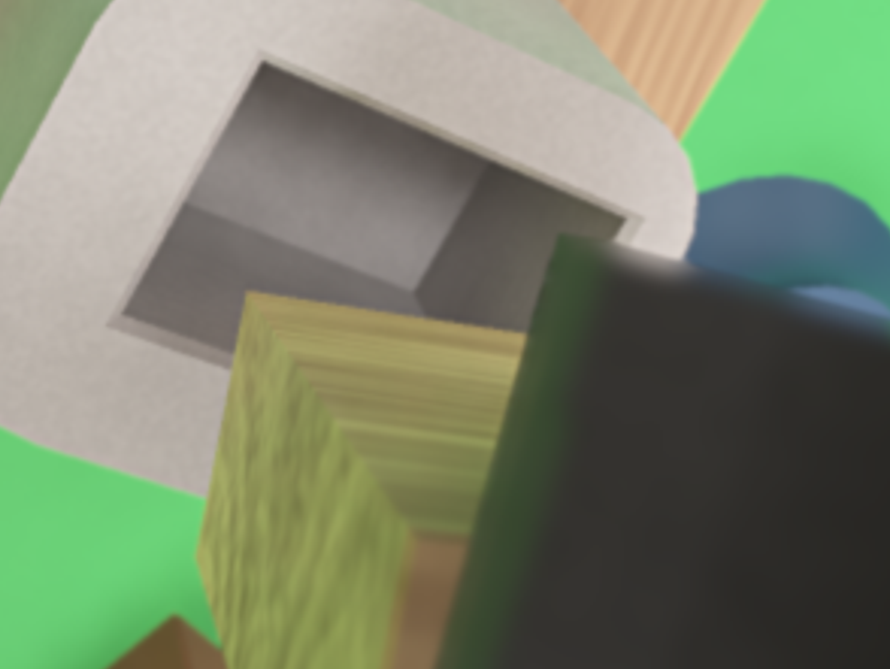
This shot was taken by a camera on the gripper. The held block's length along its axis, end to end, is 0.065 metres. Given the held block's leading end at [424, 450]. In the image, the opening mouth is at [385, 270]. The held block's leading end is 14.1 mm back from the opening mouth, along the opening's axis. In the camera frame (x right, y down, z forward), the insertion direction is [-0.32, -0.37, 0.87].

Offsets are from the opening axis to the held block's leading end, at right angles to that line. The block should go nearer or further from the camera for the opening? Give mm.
Nearer, 7 mm.
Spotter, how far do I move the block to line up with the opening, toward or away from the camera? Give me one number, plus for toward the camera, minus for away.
+7 mm
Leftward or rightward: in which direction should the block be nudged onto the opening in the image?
Rightward
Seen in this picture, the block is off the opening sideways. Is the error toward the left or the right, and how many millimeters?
Toward the left, 3 mm
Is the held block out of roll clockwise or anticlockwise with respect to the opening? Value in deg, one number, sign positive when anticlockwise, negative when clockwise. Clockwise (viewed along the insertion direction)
14
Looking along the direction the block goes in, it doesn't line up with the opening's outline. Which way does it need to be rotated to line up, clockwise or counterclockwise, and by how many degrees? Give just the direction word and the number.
clockwise 14
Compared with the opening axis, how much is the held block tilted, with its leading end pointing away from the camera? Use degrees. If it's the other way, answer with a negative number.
18
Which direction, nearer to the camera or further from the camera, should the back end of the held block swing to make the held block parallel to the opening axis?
Further
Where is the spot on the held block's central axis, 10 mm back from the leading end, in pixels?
[451, 483]
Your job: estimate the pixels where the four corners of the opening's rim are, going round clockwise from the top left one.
[264, 64], [631, 223], [493, 452], [122, 320]
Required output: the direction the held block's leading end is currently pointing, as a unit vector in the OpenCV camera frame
[-0.28, -0.05, 0.96]
